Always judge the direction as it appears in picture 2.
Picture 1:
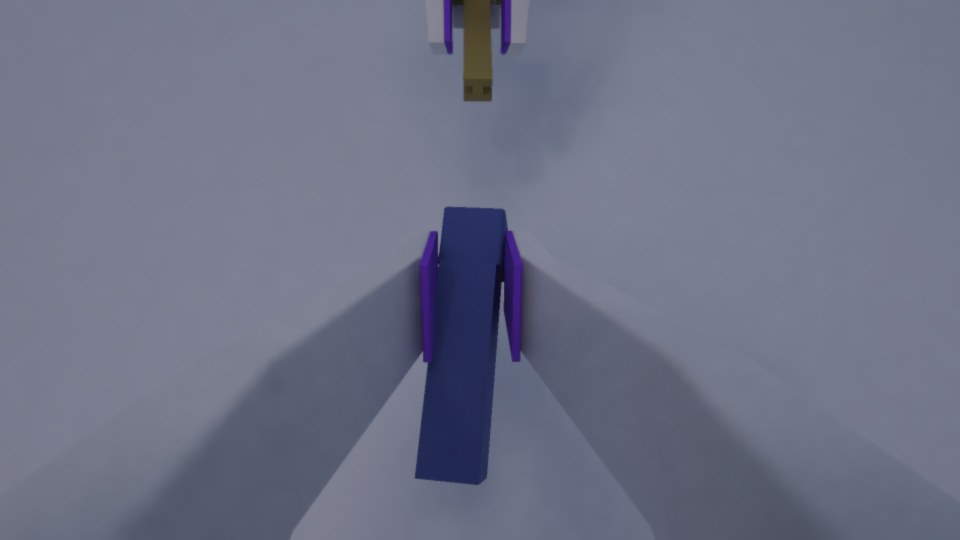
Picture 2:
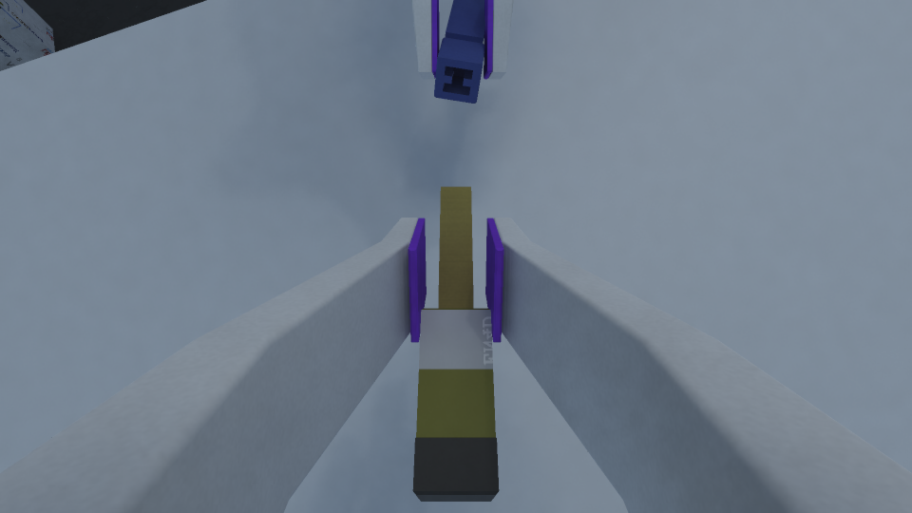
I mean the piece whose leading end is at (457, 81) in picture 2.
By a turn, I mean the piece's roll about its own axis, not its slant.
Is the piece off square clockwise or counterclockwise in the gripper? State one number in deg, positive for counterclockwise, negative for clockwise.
-7
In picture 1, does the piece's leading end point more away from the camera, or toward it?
away
